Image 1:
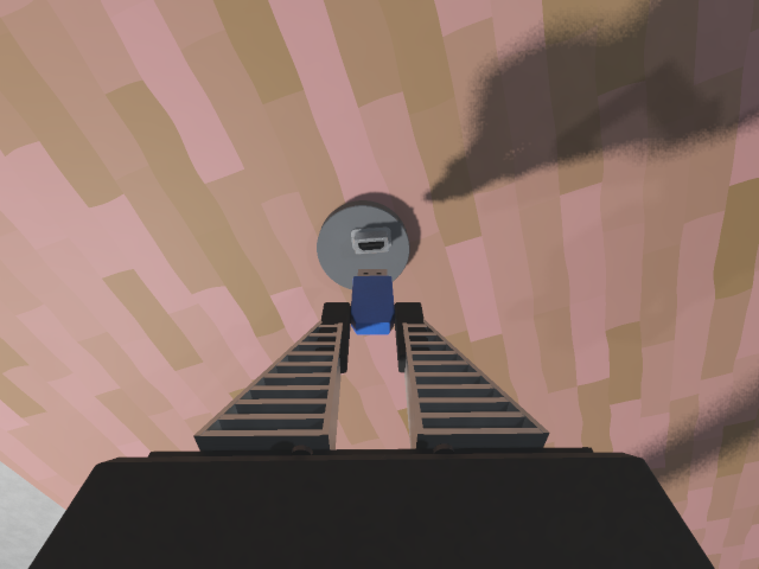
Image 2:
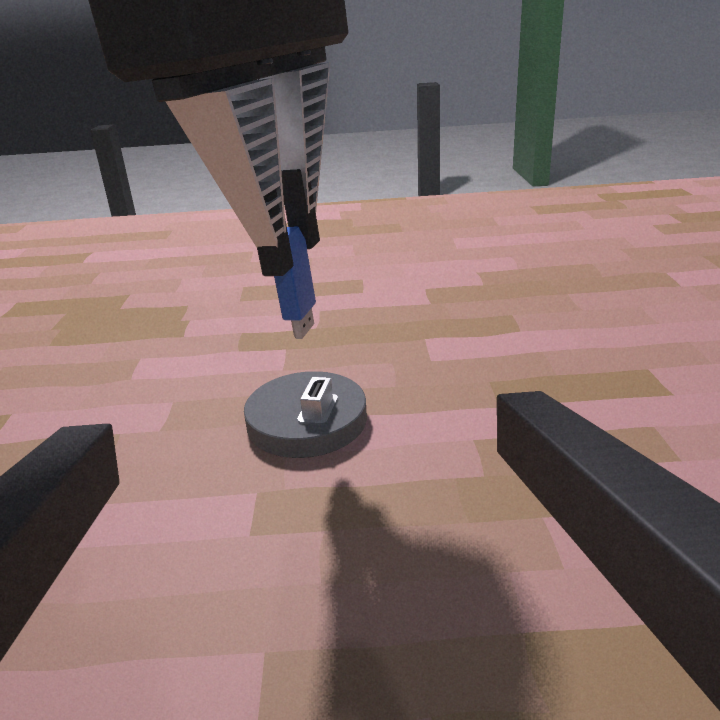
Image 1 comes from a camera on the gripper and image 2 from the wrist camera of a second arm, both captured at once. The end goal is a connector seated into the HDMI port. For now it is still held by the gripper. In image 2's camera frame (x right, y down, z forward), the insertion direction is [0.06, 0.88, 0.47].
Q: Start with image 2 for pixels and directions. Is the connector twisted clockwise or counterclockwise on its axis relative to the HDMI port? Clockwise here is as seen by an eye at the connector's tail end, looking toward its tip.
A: Clockwise
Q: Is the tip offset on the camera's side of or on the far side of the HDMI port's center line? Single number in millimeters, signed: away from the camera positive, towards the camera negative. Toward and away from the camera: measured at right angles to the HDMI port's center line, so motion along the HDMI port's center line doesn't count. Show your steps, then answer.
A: Image 2: tip at (303, 331), HDMI port at (316, 388)
Image 1: tip at (372, 272), HDMI port at (371, 245)
Let g be the gap along the axis, d the offset away from image 2's camera, and s the offset to the right in image 2
s ≈ -2.6 mm
In image 2 it looks 23.5 mm out along the axis: 0.85 g + 0.53 d = 23.5
In image 1 it looks 0.3 mm across the axis (right is positive): -0.92 d - 0.39 s = 0.3
Solving: g = 27.2 mm, d = 0.8 mm
Final answer: 0.8
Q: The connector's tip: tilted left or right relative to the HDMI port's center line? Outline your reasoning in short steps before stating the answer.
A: Tip at (303, 331)
20 mm back along its center line: (295, 286)
If it were straight, that would be at (298, 286)
The difference has a component of 3.4 px left
At about 2.54 px/mm, that's 3.4 / 2.54 = 1.3 mm
Its tail end leans asin(1.3 / 20) = 4° that way, so its tip points right
Final answer: Right
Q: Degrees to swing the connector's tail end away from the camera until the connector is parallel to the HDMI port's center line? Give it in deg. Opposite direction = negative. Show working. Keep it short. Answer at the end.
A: Tip at (303, 331)
20 mm back along its center line: (295, 286)
If it were straight, that would be at (298, 286)
The difference has a component of 0.7 px away from the camera
At about 0.97 px/mm, that's 0.7 / 0.97 = 0.7 mm
Its tail end leans asin(0.7 / 20) = 2° that way, so its tip points towards the camera
Final answer: -2
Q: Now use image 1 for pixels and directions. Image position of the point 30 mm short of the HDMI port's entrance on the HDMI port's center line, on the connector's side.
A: (371, 270)
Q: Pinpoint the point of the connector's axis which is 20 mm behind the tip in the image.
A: (372, 296)
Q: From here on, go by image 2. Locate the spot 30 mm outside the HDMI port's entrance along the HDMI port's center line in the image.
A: (309, 325)
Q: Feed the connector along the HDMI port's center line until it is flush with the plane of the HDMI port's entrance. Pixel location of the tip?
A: (309, 387)
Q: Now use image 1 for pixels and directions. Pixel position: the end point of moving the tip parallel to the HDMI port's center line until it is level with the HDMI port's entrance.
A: (372, 250)
